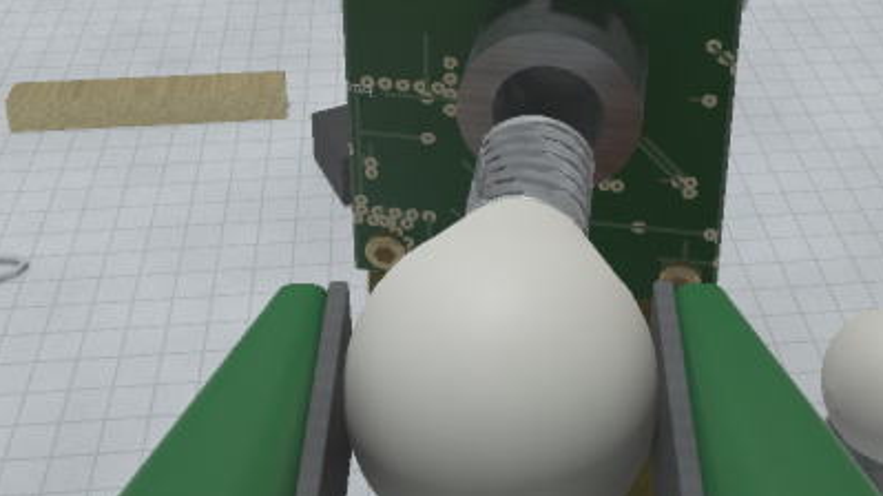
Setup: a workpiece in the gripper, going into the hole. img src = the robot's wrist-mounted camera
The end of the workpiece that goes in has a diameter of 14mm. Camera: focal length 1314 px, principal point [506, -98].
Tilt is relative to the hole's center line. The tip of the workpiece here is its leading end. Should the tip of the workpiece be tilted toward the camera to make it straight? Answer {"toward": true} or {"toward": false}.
{"toward": false}

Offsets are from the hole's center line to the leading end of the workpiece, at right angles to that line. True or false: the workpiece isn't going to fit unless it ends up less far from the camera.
False

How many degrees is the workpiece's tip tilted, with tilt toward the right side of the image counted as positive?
-2°

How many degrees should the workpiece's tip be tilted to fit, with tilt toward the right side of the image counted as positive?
2°
